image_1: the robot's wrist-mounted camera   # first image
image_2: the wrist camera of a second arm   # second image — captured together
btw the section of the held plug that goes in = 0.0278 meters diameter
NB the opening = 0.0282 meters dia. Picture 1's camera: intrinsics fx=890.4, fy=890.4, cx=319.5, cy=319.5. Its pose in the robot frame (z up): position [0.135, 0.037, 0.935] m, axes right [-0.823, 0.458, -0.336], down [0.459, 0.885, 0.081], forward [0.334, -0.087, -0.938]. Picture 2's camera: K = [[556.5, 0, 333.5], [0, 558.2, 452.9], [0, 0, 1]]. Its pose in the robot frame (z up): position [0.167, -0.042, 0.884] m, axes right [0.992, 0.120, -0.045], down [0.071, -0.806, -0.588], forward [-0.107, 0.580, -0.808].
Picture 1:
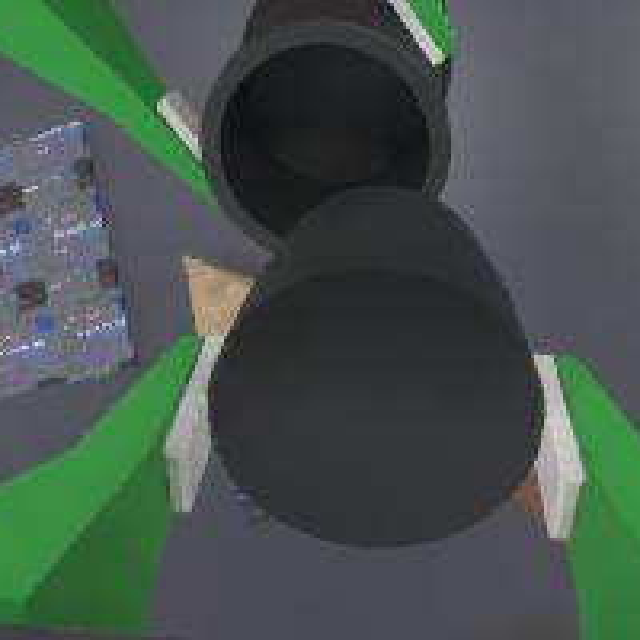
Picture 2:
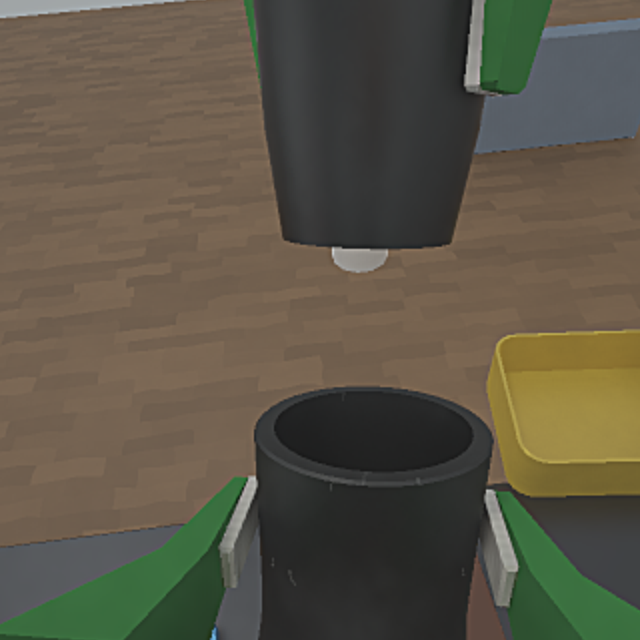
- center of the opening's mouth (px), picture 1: [323, 151]
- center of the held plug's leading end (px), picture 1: [380, 284]
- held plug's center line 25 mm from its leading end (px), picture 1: [373, 411]
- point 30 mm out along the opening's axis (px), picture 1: [300, 243]
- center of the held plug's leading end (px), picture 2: [366, 239]
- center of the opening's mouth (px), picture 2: [372, 425]
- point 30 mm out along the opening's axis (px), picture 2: [384, 192]
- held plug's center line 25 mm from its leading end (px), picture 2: [375, 19]
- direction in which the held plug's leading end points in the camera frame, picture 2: [-0.02, 0.89, 0.45]
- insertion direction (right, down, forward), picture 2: [-0.02, 0.89, 0.45]
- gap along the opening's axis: 23.7 mm
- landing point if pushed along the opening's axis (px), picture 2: [360, 396]
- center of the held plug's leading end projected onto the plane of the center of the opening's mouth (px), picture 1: [385, 206]
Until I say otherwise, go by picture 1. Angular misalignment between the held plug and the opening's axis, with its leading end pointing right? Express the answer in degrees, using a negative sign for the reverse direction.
0
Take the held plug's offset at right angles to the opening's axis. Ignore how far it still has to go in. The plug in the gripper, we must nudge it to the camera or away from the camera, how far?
To the camera, 6.5 mm.
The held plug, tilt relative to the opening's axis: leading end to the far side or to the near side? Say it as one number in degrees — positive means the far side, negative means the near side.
0
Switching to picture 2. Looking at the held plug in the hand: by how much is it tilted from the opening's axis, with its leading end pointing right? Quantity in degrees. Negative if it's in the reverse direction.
0
